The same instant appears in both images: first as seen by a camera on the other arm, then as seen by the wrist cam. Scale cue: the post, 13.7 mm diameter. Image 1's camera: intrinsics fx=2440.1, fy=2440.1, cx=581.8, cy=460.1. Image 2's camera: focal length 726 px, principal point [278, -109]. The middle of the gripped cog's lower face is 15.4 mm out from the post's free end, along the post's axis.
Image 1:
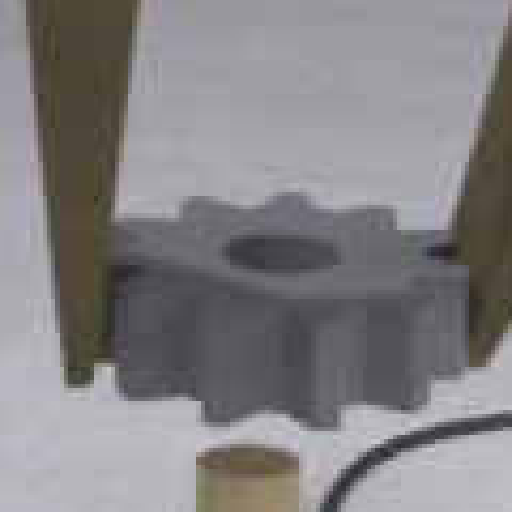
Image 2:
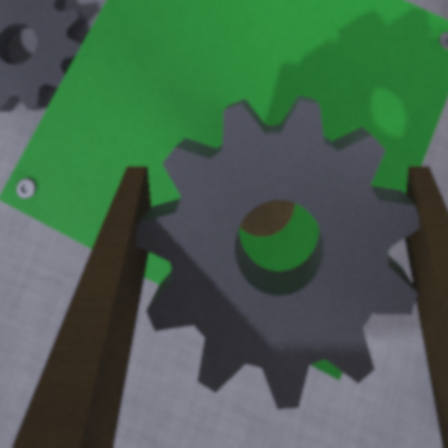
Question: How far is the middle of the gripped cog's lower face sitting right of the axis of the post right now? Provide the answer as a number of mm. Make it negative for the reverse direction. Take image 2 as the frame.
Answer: 3.1

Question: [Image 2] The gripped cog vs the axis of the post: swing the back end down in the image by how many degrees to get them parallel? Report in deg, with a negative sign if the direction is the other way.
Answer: -6

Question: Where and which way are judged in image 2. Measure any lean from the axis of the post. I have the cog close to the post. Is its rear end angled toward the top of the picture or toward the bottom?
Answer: Bottom

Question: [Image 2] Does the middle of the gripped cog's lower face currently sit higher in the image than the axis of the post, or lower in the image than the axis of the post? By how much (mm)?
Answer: 3.2 mm lower
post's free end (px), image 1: [249, 461]
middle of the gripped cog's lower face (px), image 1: [279, 355]
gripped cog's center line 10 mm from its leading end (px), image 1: [281, 282]
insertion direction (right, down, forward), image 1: [-0.07, 0.94, 0.32]
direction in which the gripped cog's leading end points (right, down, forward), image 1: [-0.07, 0.91, 0.42]
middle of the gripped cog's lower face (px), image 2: [279, 227]
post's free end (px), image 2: [262, 200]
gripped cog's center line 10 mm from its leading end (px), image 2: [279, 241]
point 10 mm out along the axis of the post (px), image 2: [262, 205]
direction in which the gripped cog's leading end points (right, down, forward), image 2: [0.00, 0.21, 0.98]
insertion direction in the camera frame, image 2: [-0.03, 0.31, 0.95]
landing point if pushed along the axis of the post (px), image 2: [277, 217]
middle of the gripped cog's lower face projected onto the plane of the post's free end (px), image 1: [276, 468]
